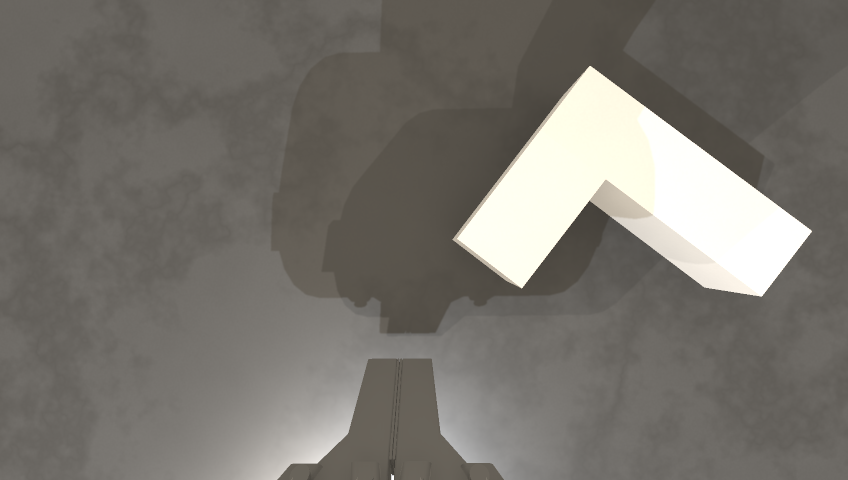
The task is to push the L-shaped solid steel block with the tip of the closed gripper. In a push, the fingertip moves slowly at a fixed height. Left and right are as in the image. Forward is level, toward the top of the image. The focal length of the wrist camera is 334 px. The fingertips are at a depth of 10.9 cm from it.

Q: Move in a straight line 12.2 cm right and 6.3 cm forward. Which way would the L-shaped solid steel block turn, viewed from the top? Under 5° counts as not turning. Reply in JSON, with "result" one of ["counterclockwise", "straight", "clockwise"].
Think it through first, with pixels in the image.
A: The push goes from (400, 367) to (778, 175).
In the image, it goes mostly right.
The center of mass is at (608, 194).
The push's line passes below the center of mass.
Pushing right, below the center of mass, turns it counterclockwise.
Answer: {"result": "counterclockwise"}

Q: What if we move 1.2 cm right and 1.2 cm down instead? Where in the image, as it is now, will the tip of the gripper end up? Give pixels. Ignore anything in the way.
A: (435, 355)
